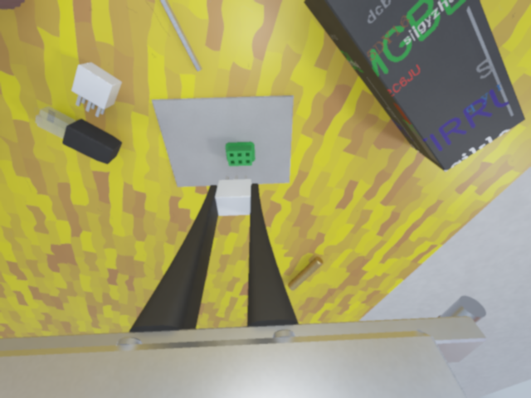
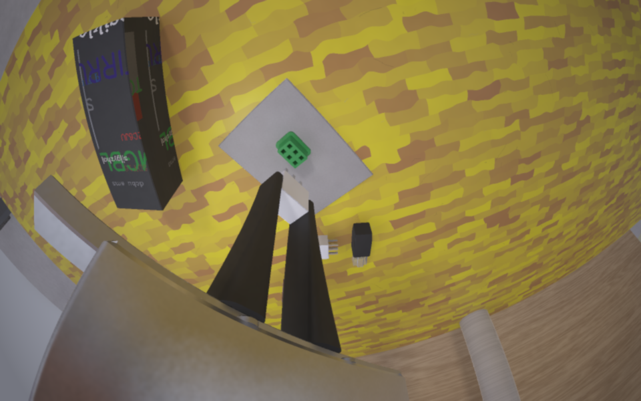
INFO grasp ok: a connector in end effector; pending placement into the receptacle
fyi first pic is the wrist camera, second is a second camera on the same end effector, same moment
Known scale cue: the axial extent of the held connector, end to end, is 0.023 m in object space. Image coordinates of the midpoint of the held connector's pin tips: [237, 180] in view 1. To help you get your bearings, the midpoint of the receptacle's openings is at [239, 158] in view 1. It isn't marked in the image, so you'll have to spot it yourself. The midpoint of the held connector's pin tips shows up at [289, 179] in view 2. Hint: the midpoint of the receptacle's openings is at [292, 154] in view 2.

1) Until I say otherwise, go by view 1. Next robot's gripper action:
It's lined up and straight, so guide it straight in.
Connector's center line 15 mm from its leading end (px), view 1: [235, 196]
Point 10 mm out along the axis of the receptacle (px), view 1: [238, 166]
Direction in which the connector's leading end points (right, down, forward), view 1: [-0.04, -0.59, 0.80]
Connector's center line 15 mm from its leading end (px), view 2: [287, 196]
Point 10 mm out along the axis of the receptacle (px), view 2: [291, 162]
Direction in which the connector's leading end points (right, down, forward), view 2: [-0.04, -0.59, 0.80]
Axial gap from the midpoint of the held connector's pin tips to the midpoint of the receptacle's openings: 27 mm
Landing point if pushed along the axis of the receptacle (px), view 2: [292, 155]
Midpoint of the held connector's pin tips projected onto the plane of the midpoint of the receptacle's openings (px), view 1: [239, 158]
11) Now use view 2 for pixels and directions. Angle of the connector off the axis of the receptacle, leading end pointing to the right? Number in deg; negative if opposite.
0
